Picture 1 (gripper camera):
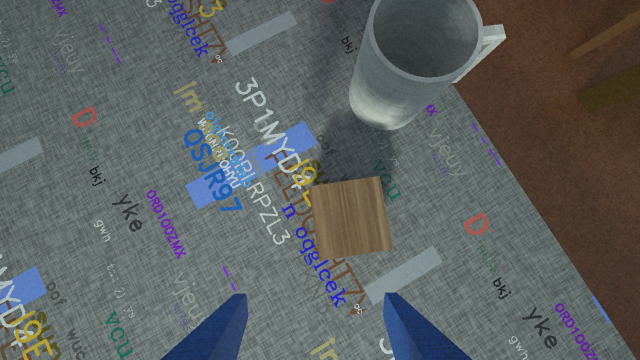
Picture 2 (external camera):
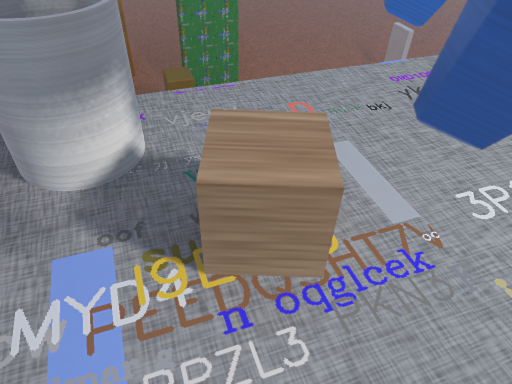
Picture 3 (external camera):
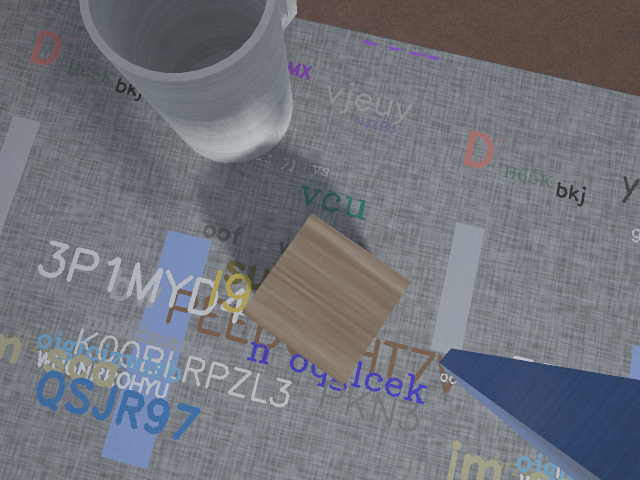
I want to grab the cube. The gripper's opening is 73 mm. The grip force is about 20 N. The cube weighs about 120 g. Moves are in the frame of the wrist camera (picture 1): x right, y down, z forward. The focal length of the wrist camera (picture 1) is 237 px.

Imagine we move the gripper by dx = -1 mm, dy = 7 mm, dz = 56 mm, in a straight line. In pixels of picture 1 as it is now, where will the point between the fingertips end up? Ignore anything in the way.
(315, 274)

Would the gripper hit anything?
No.

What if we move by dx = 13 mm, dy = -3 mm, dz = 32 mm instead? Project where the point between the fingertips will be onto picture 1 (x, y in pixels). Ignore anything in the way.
(336, 274)

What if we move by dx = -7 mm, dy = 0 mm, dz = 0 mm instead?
(303, 304)
